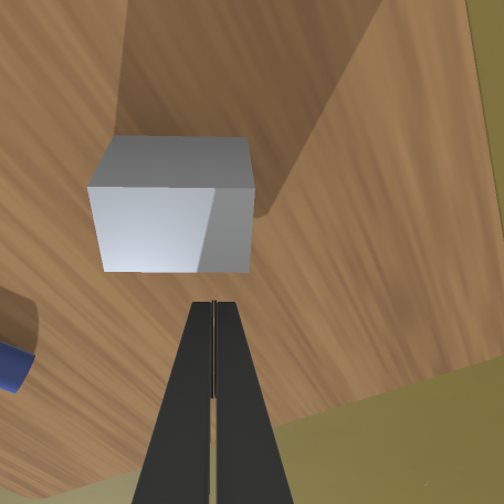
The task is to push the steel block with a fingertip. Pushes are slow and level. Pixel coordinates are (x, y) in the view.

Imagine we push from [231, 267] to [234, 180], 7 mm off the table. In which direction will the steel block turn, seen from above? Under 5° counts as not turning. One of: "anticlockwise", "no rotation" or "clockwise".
anticlockwise
